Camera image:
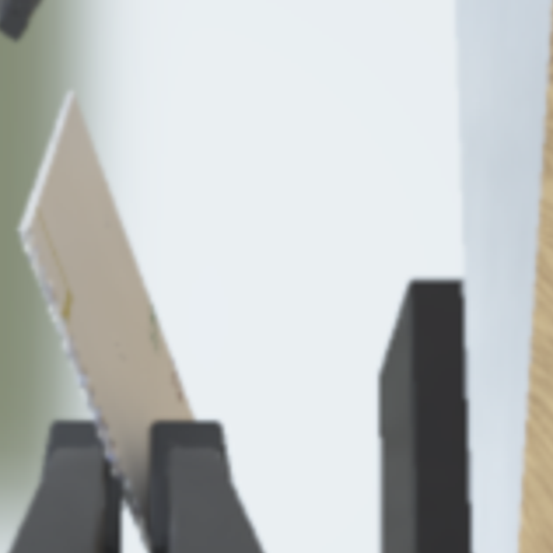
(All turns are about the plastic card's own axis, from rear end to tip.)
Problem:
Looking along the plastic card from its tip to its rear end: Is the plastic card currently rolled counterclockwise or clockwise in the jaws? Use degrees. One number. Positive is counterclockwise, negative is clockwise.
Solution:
-20
